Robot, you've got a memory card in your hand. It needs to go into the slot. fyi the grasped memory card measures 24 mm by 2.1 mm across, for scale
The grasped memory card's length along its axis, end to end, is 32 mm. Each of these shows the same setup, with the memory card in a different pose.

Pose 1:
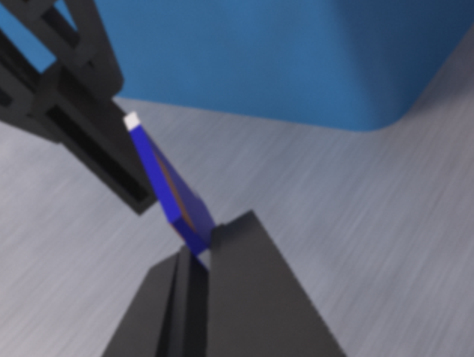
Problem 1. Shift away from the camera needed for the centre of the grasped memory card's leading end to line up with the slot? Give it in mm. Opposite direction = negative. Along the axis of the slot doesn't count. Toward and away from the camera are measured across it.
-0.8
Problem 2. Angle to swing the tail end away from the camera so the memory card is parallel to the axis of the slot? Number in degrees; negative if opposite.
-4
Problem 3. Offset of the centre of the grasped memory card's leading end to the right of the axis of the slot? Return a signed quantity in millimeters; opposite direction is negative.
11.6
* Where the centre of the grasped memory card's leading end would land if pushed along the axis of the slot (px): (164, 154)
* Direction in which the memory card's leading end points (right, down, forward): [-0.32, -0.36, 0.87]
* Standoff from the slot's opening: 2.9 mm

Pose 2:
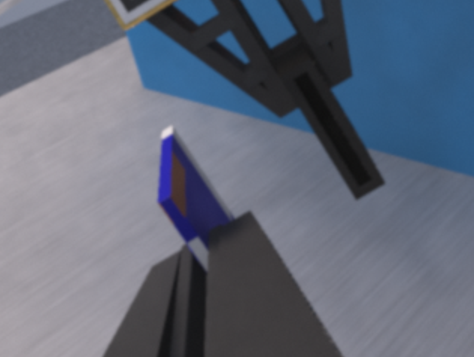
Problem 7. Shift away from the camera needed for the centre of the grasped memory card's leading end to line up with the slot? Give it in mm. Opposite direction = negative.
-4.3
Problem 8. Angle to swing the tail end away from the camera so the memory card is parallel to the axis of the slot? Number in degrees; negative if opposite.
2
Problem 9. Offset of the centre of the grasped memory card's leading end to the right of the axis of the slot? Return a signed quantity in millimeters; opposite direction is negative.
-25.0
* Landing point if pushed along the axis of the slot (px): (203, 176)
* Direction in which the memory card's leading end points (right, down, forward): [-0.08, -0.20, 0.98]
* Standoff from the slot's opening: 2.2 mm

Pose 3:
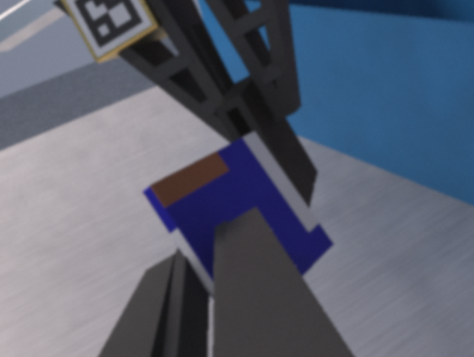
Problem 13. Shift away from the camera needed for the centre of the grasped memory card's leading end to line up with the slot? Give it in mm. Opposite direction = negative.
5.1
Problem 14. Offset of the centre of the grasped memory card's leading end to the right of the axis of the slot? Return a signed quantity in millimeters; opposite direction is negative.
7.1
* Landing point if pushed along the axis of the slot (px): (301, 151)
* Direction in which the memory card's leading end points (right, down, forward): [0.48, -0.15, 0.86]
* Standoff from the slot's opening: 20.2 mm

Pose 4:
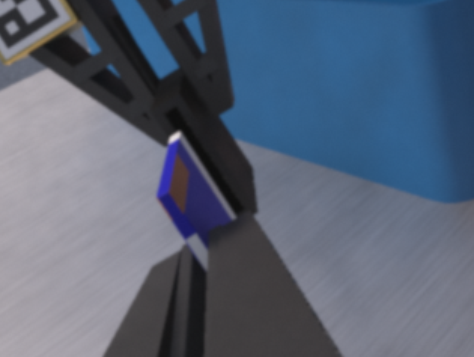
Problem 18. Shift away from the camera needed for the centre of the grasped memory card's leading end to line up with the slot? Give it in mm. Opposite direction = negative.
-2.4
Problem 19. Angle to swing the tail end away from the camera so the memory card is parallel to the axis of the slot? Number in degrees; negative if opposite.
5
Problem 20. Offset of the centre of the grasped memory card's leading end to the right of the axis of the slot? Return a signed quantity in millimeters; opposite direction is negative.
1.2
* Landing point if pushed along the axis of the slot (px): (211, 174)
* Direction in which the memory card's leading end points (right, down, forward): [-0.03, -0.15, 0.99]
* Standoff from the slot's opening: 6.1 mm

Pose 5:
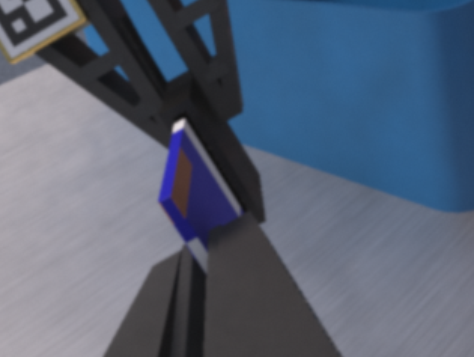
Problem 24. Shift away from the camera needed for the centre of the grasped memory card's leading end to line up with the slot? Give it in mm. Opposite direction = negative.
-0.1
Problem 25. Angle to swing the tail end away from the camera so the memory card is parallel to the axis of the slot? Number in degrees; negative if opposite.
0
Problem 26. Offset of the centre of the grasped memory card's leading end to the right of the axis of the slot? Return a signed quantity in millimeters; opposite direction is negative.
0.0
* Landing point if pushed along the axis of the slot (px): (213, 169)
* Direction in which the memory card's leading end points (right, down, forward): [-0.02, -0.24, 0.97]
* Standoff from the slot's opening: 2.7 mm
